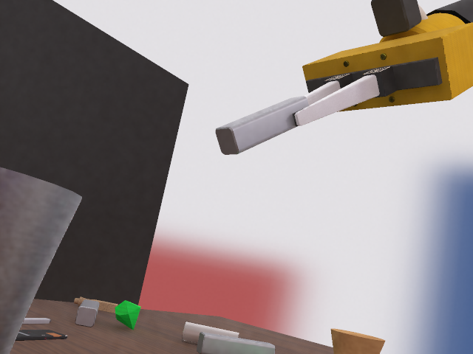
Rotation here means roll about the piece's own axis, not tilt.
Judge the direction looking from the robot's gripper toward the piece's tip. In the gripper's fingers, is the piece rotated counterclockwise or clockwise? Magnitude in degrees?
Clockwise, 1°
